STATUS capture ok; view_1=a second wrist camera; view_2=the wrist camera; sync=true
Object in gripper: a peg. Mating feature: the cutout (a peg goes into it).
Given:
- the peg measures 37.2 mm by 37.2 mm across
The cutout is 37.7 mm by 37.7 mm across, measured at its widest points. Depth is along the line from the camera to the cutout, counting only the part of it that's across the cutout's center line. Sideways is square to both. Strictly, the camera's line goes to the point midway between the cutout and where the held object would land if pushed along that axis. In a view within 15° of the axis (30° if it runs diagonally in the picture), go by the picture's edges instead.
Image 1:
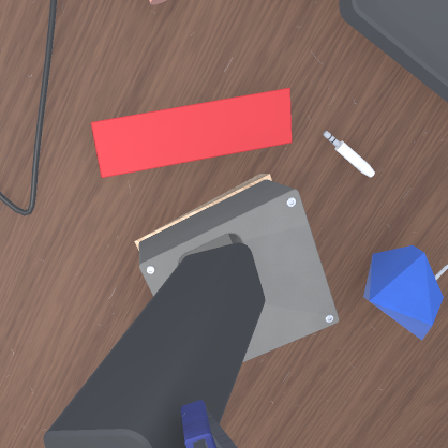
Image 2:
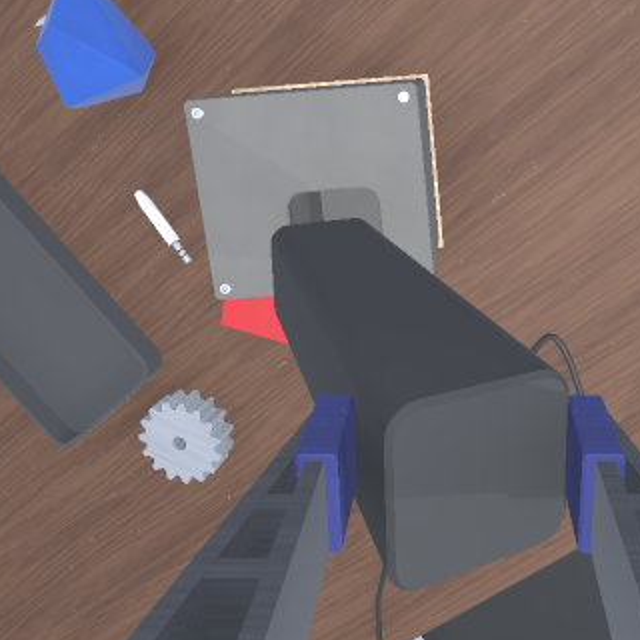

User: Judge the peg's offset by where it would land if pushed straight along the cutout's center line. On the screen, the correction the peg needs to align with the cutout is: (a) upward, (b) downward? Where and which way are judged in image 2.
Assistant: (a) upward
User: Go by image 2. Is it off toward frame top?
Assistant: No
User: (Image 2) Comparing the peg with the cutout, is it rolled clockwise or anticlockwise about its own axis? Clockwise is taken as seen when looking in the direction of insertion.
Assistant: Clockwise
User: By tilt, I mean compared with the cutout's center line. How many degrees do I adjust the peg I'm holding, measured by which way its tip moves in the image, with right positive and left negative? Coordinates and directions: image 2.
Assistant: 25°
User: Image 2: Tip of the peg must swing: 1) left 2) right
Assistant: 2
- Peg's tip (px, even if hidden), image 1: [223, 281]
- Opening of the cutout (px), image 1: [218, 274]
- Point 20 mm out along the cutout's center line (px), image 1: [224, 284]
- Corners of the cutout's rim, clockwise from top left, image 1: [175, 259], [237, 229], [260, 288], [200, 315]
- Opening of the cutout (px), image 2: [336, 234]
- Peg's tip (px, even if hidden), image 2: [323, 268]
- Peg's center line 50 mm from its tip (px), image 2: [360, 316]
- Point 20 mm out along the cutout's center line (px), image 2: [325, 249]
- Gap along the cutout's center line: 29 mm
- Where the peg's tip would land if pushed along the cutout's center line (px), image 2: [338, 246]
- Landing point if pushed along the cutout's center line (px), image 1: [214, 266]
